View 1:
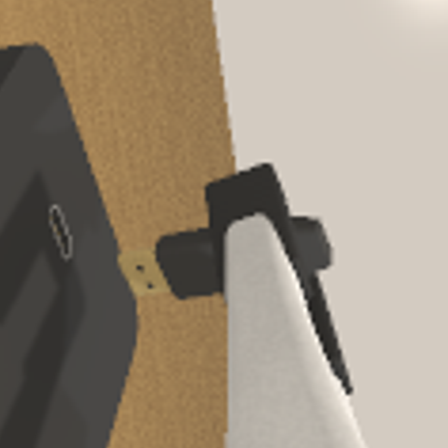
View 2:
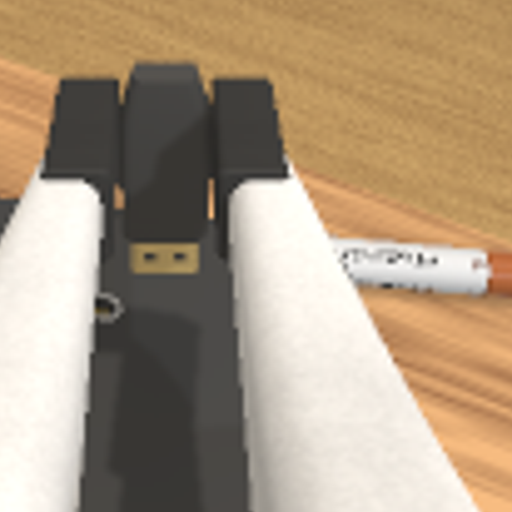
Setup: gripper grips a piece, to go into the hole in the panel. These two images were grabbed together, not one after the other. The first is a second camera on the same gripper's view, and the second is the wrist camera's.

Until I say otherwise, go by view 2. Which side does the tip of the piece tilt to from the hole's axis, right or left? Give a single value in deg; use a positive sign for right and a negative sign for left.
8

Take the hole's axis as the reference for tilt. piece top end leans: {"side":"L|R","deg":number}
{"side":"L","deg":8}

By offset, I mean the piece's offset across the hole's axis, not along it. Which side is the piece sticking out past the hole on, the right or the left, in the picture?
right
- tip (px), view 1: (127, 274)
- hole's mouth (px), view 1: (61, 232)
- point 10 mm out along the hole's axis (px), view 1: (122, 228)
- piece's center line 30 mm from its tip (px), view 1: (313, 244)
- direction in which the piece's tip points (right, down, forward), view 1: [-0.89, 0.20, 0.40]
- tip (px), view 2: (165, 268)
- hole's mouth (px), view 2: (84, 306)
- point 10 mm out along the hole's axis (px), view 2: (92, 251)
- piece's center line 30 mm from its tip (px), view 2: (165, 83)
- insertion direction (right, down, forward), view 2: [-0.14, 0.83, 0.55]
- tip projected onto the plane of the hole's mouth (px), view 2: (155, 313)
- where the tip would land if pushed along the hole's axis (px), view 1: (78, 277)
